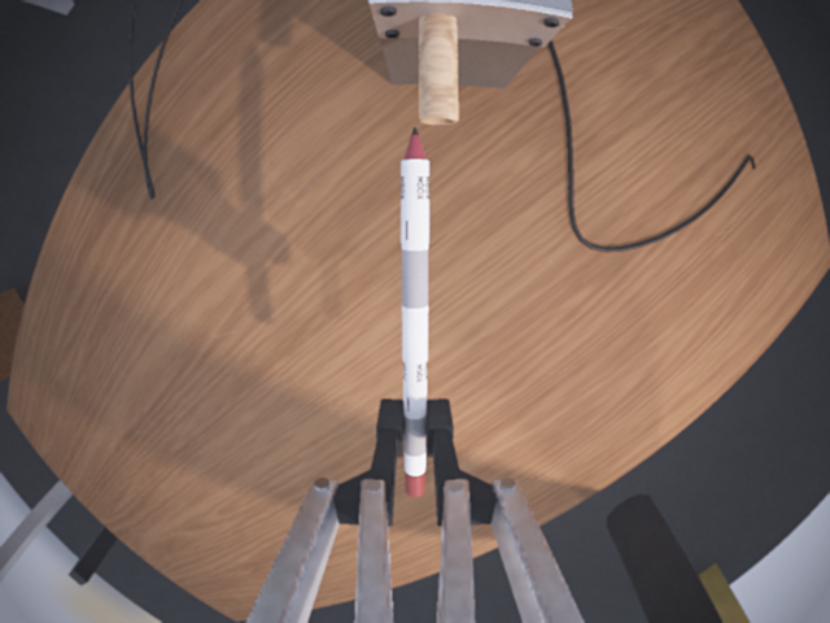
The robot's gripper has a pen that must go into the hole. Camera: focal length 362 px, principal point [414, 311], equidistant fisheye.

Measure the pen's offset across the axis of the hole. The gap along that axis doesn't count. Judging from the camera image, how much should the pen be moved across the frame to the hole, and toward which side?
7.6 mm toward the right
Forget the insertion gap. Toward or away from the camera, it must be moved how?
Away from the camera
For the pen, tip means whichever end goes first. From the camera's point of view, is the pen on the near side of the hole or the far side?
The near side.
